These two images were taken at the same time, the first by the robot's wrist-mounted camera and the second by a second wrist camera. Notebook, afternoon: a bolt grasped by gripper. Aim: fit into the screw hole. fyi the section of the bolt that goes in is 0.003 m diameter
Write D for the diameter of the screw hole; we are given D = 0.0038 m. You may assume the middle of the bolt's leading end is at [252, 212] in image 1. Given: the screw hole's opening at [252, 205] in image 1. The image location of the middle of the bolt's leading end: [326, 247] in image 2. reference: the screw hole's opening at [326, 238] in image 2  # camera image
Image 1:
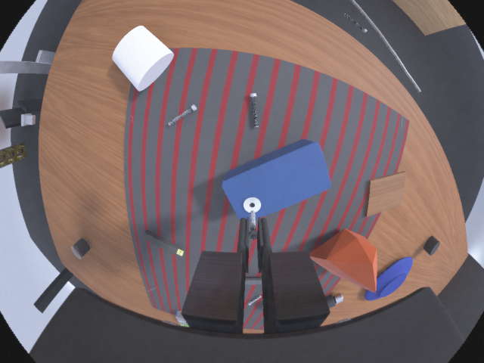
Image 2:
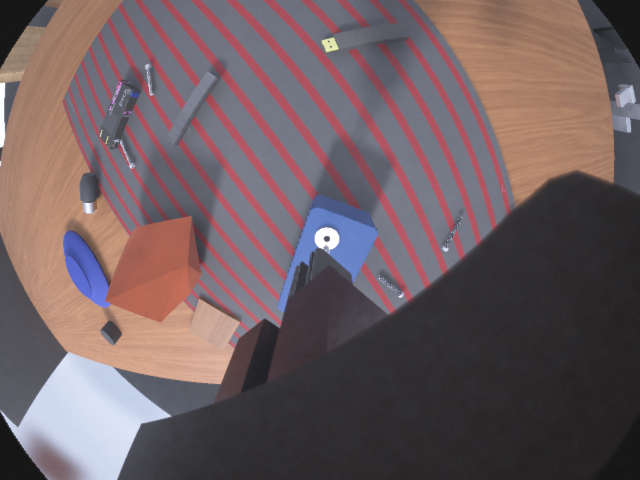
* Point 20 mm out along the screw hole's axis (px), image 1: [252, 220]
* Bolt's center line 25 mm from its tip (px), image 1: [253, 235]
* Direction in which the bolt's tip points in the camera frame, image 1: [0.04, -0.33, 0.94]
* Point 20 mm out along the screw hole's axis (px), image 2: [325, 258]
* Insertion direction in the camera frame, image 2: [0.05, -0.42, 0.91]
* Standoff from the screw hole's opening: 10 mm
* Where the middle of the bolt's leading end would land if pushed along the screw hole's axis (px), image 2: [326, 238]
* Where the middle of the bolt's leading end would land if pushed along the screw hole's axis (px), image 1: [252, 205]
